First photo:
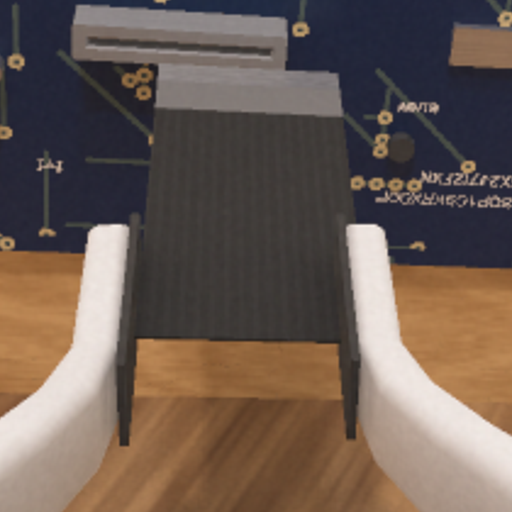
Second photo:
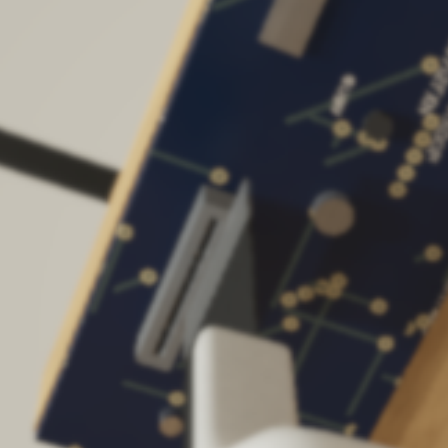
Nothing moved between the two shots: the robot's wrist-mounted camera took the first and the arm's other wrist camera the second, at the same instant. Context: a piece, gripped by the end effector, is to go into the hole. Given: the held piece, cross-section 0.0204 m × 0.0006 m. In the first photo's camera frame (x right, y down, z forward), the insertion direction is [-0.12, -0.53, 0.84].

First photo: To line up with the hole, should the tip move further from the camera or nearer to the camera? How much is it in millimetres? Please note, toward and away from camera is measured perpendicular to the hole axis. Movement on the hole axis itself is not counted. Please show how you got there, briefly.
The first photo: tip at (249, 70), hole at (180, 48)
The second photo: tip at (216, 250), hole at (185, 289)
Let g be the gap along the axis, d the offset away from the first photo's camera, and s the offset to the right in the first photo
s ≈ 7.9 mm
In the first photo it looks 1.9 mm out along the axis: 0.47 g + 0.88 d - 0.04 s = 1.9
In the second photo it looks 3.6 mm across the axis (right is positive): 0.95 d + 0.3 s = 3.6
Solving: g = 2.3 mm, d = 1.3 mm
Answer: Nearer, 1.3 mm
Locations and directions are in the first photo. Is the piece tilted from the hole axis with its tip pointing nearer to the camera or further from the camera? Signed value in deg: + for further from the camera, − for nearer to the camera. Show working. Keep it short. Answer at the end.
Tip at (249, 70)
30 mm back along its center line: (251, 217)
If it were straight, that would be at (251, 217)
The difference has a component of 0.0 px further from the camera
At about 8.44 px/mm, that's 0.0 / 8.44 = 0.0 mm
Its rear end leans asin(0.0 / 30) = 0° that way
Answer: 0
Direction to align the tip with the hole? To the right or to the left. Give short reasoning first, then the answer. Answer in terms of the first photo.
Tip at (249, 70), hole at (180, 48)
Gap along the axis ≈ 2.5 mm
Pushed straight in, it lands at (248, 60)
Its miss has a component of 68.5 px to the right
Scale that way ≈ 8.72 px/mm
Offset = 68.5 / 8.72 = 7.9 mm
Answer: Left
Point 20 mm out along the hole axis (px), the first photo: (174, 138)
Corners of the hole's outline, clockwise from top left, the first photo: (88, 38), (271, 50), (270, 57), (88, 46)
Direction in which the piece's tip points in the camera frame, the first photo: [-0.12, -0.53, 0.84]
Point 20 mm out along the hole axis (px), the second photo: (184, 377)
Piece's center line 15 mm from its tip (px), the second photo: (217, 313)
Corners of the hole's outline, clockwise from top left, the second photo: (212, 219), (219, 222), (160, 356), (153, 354)
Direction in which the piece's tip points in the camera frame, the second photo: [-0.12, -0.53, 0.84]
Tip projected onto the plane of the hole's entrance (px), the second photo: (216, 240)
